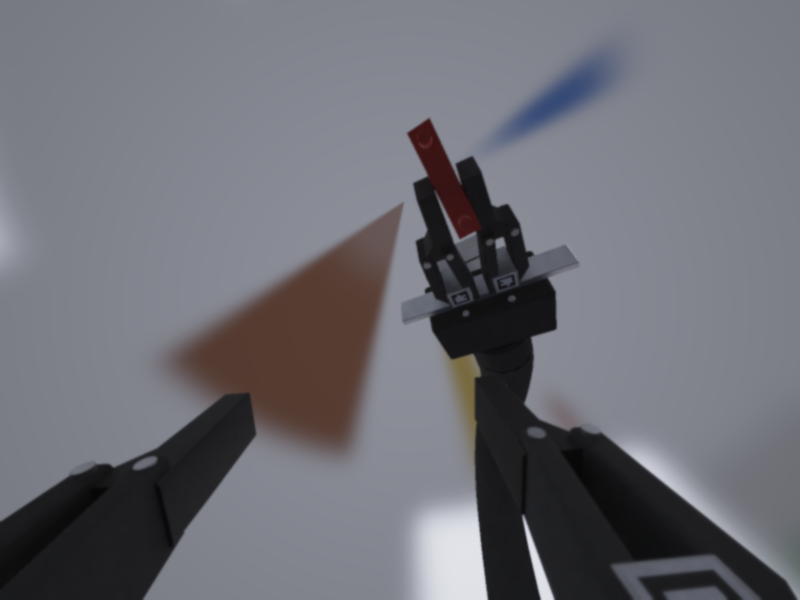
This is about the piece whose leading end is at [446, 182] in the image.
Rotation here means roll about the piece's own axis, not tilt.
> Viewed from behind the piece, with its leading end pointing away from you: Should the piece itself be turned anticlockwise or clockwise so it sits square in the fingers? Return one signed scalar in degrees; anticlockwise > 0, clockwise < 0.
7
